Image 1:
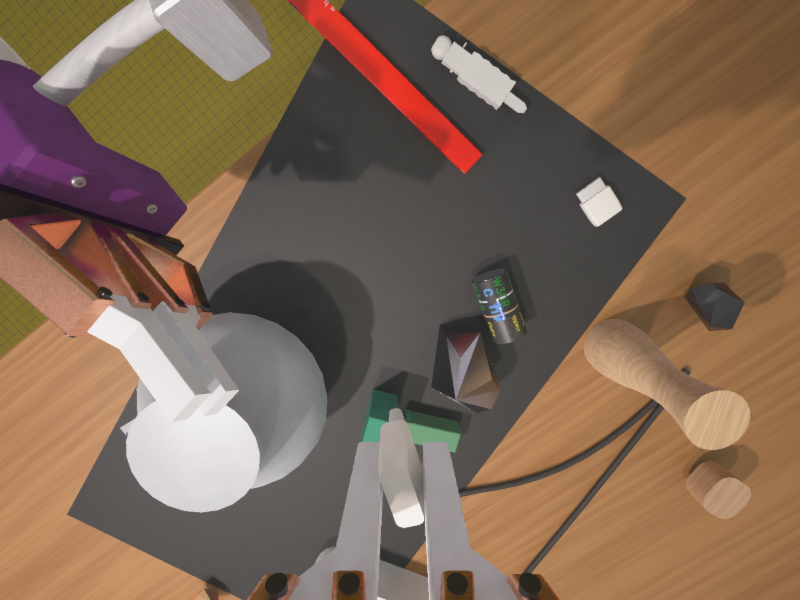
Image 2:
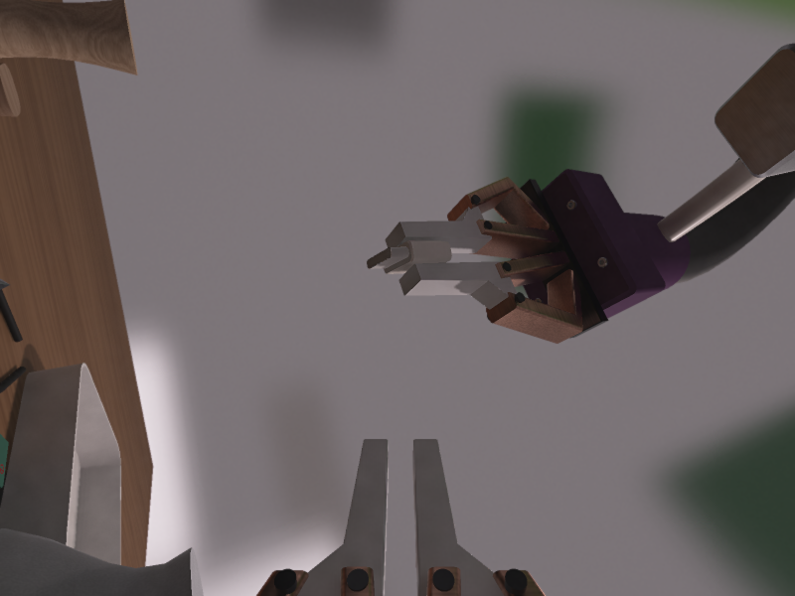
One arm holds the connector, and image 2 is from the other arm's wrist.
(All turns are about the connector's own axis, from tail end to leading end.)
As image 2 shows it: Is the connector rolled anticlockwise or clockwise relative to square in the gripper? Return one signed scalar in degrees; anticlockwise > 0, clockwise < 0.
-15

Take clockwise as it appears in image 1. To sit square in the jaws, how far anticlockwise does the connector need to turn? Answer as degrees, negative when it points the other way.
-15

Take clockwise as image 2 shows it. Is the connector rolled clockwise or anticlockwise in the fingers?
Clockwise

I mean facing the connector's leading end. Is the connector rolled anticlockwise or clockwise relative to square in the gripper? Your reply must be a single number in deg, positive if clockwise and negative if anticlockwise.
15
